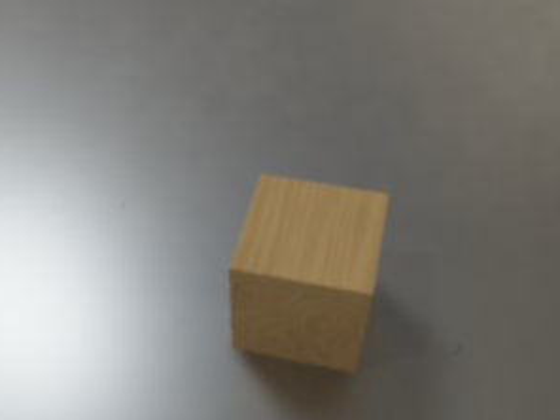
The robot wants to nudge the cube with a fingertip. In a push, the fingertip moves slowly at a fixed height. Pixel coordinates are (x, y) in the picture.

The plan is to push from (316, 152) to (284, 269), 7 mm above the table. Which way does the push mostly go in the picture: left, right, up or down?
down

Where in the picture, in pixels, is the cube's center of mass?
(307, 273)

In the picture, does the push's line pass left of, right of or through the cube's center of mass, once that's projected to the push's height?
Left of it

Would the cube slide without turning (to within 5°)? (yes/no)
no
